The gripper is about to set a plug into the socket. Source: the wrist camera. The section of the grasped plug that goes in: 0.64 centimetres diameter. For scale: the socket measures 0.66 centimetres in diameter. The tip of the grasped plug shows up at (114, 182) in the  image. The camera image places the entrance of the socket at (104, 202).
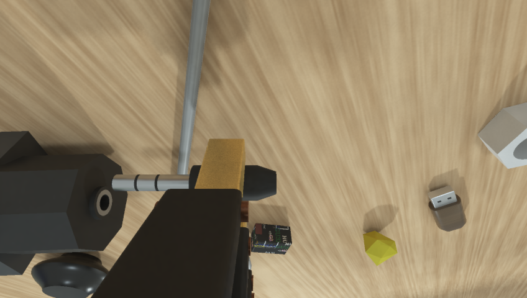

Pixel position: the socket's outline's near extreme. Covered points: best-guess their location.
(99, 203)
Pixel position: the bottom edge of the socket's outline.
(104, 210)
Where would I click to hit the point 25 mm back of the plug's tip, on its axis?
(180, 182)
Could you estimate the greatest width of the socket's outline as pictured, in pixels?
17
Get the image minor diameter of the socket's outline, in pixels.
10
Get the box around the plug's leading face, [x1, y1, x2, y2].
[110, 176, 117, 188]
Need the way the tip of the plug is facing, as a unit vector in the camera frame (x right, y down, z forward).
[-1.00, 0.00, 0.00]
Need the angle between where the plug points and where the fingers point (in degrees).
90.0
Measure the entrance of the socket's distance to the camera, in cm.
12.5 cm
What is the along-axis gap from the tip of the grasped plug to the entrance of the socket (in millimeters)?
8.9
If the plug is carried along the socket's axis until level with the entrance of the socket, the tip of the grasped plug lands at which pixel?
(90, 183)
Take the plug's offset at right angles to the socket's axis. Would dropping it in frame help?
Yes
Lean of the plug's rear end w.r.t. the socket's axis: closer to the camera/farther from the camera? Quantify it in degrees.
0.7 deg closer
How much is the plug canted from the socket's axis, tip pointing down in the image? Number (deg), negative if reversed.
-2.0
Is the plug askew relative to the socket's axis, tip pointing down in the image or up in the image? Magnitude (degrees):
2.0 deg up
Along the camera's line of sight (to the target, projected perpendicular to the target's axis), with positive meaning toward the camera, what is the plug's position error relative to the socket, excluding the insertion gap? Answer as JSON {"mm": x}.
{"mm": 9.5}
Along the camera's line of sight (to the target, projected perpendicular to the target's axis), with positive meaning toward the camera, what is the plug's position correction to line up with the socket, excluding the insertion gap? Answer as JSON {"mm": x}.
{"mm": -9.5}
